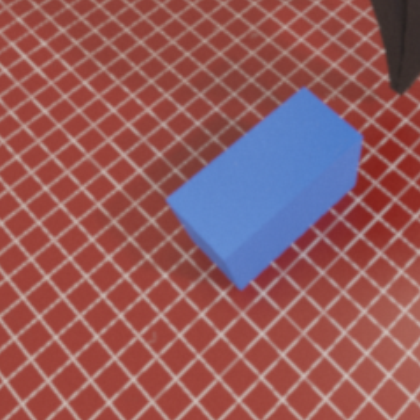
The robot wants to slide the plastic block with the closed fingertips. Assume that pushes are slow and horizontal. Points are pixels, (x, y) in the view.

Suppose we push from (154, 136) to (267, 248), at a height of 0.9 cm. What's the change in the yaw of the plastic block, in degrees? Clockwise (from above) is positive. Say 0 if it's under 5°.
-54
